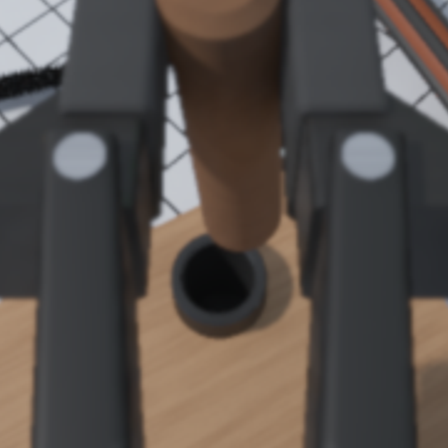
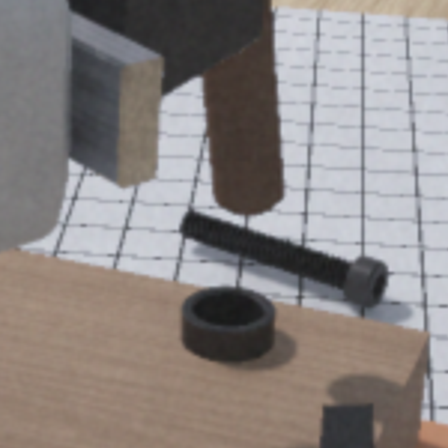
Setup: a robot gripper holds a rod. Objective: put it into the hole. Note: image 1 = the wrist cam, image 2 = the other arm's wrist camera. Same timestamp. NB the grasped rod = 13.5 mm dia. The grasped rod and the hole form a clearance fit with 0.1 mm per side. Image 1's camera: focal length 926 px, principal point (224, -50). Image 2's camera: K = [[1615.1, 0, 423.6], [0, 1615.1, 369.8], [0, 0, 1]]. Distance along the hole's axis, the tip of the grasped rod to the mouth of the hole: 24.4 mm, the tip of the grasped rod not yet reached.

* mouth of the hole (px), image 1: (218, 275)
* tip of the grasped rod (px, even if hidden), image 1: (242, 215)
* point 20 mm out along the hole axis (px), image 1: (215, 227)
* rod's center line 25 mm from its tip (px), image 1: (236, 156)
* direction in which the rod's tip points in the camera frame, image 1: [0.05, 0.58, 0.81]
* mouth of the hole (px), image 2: (228, 307)
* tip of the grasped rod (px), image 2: (250, 203)
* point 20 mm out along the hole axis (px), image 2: (231, 215)
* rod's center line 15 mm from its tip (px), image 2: (243, 131)
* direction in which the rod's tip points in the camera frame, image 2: [0.01, 0.81, 0.58]
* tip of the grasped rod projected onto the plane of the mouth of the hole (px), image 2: (245, 316)
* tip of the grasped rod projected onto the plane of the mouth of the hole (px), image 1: (243, 275)
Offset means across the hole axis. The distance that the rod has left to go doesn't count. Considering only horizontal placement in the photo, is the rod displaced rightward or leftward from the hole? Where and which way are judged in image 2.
It's displaced rightward.
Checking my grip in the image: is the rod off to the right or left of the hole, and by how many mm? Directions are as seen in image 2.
Right, 3.3 mm
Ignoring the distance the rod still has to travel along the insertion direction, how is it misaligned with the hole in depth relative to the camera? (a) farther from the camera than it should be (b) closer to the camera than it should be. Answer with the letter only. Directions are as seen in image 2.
b
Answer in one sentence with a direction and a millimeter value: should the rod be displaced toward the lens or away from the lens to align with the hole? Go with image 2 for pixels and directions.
It should be displaced 3.3 mm away from the lens.
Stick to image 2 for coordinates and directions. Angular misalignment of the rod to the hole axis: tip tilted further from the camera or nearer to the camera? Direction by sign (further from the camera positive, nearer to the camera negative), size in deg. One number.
4
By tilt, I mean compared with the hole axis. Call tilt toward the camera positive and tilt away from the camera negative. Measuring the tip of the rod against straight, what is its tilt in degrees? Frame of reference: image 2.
-4°
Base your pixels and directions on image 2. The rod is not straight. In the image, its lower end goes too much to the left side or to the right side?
right
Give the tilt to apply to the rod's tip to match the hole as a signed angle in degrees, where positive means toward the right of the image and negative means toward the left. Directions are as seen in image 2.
-6°
